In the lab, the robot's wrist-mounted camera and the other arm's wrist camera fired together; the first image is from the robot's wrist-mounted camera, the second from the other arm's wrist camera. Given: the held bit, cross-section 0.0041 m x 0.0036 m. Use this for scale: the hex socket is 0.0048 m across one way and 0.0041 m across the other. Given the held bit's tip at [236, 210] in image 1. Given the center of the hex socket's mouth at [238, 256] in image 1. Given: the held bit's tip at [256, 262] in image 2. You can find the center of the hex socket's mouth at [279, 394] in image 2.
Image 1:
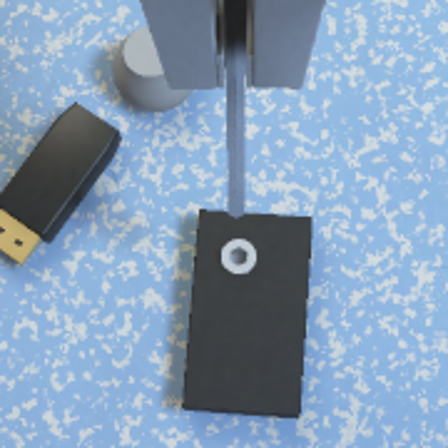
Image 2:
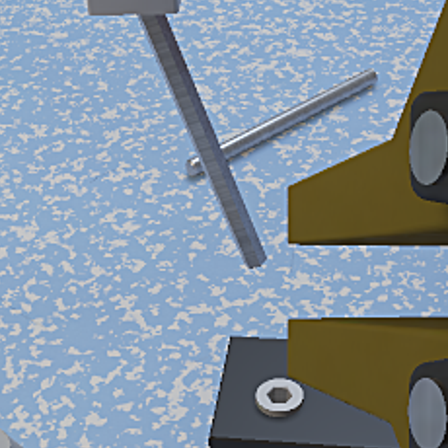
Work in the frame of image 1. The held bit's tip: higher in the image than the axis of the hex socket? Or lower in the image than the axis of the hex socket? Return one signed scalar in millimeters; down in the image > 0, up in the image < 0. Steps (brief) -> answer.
Tip at [236, 210], hex socket at [238, 256]
Gap along the axis ≈ 31.0 mm
Pushed straight in, it lands at [238, 243]
Its miss has a component of 13.2 px up in the image
Scale that way ≈ 3.92 px/mm
Offset = 13.2 / 3.92 = 3.4 mm
Answer: -3.4
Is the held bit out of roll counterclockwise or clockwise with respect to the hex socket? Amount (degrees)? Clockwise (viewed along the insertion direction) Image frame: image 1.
Hard to tell from this view: somewhere between 11° clockwise and 19° counterclockwise. A closer look or another angle would help.
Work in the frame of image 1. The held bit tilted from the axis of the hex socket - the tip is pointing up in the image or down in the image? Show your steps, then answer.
Tip at [236, 210]
50 mm back along its center line: [235, 60]
If it were straight, that would be at [232, 135]
The difference has a component of 79.0 px up in the image
At about 5.32 px/mm, that's 79.0 / 5.32 = 14.8 mm
Its upper end leans asin(14.8 / 50) = 17° that way, so its tip points down in the image
Answer: Down
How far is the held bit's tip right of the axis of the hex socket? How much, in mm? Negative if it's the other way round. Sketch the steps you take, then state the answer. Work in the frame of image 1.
Tip at [236, 210], hex socket at [238, 256]
Gap along the axis ≈ 31.0 mm
Pushed straight in, it lands at [238, 243]
Its miss has a component of 0.5 px left
Scale that way ≈ 4.02 px/mm
Offset = 0.5 / 4.02 = 0.1 mm
Answer: -0.1
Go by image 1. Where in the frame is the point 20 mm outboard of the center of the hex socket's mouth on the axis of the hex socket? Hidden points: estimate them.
[237, 237]
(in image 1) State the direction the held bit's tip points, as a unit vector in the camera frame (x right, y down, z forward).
[-0.01, 0.53, 0.85]
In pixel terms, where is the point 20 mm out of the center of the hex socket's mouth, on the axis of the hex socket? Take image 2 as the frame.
[277, 312]
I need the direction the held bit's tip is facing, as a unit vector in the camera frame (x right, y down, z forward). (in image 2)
[0.36, 0.74, 0.56]
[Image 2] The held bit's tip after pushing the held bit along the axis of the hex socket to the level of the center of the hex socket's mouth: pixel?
[261, 395]
